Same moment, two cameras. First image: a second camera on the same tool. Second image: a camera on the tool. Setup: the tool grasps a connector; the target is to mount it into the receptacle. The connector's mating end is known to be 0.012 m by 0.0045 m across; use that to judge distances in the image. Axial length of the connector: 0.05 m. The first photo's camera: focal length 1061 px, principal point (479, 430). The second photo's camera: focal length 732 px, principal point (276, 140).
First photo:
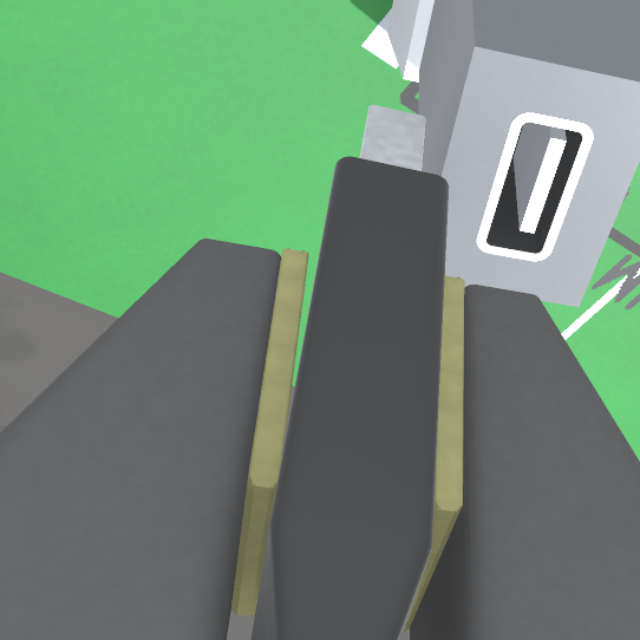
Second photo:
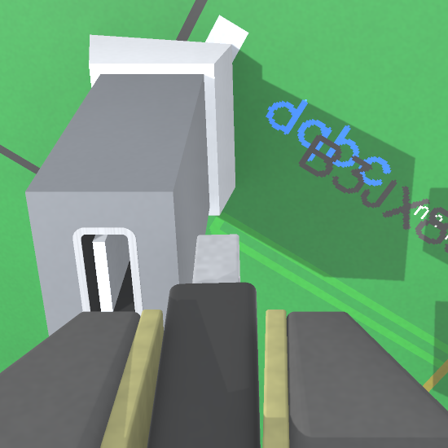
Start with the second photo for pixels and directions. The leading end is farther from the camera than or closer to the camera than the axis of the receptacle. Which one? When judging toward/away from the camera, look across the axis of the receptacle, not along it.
closer
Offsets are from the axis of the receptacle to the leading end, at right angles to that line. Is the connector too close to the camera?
Yes.
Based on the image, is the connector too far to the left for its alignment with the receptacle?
No
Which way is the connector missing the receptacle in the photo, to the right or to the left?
It's missing it to the right.
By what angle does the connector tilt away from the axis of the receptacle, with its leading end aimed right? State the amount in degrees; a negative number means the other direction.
-2.5
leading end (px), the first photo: (384, 173)
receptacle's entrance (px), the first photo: (532, 191)
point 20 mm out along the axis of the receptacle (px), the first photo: (549, 358)
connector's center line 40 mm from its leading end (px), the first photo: (335, 572)
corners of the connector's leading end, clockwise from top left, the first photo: (369, 102), (426, 114), (398, 236), (346, 226)
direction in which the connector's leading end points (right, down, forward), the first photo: [0.01, -0.73, 0.69]
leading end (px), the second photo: (219, 278)
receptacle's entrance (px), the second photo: (109, 282)
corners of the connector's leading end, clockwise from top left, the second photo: (197, 233), (239, 232), (241, 320), (201, 321)
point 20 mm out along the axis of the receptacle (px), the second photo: (62, 419)
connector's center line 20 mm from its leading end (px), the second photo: (213, 420)
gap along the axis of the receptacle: 0.4 mm
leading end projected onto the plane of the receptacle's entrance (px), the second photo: (220, 276)
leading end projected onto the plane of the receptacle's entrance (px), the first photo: (385, 170)
